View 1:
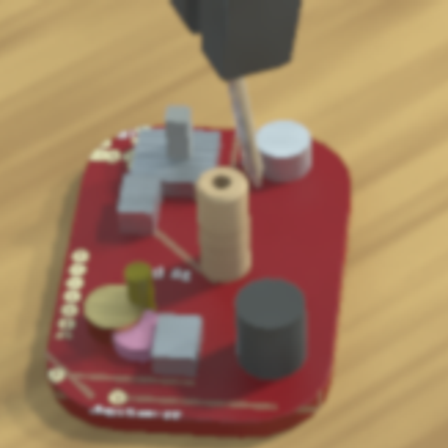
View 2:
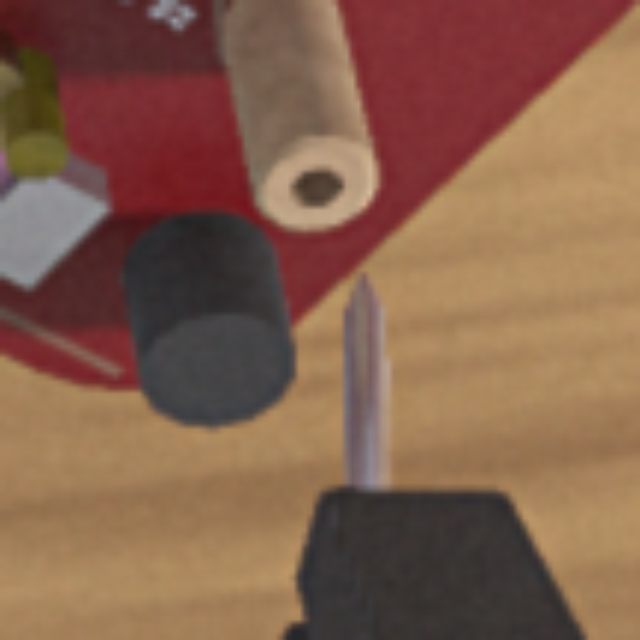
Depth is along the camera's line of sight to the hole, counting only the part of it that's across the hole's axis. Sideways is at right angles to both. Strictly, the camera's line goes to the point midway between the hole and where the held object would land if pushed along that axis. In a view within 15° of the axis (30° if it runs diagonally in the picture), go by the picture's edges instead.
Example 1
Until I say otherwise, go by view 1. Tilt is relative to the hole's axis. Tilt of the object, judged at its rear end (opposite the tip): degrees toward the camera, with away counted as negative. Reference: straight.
3°
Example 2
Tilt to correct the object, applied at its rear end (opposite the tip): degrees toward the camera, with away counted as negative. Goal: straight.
-3°
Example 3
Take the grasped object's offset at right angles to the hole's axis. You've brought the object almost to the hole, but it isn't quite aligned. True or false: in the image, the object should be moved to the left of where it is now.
True
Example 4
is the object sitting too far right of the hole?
yes
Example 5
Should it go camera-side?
No.
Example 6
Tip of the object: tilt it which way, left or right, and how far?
7° to the left
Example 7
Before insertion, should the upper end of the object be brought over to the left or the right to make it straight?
right
